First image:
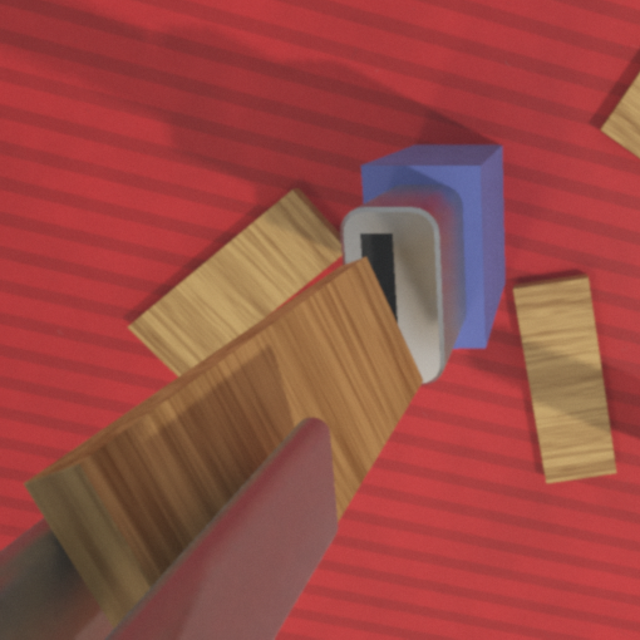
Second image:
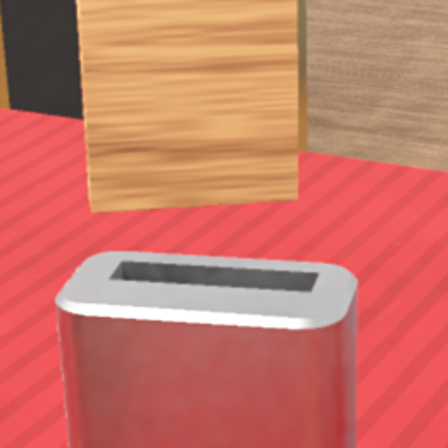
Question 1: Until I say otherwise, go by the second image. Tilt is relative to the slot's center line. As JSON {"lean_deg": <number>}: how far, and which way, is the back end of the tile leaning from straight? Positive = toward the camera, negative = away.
{"lean_deg": -3}
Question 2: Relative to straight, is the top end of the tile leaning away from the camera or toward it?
It leans 3 degrees away from the camera.
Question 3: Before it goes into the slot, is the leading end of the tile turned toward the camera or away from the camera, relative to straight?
toward
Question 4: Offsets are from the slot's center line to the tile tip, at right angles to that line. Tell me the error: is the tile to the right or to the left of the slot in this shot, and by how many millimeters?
To the left, 2.8 millimeters
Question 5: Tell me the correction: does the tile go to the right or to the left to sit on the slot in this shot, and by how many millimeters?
To the right, 2.8 millimeters
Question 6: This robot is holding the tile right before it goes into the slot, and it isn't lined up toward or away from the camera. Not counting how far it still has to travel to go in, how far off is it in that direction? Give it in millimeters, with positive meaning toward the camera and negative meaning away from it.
+3.4 mm
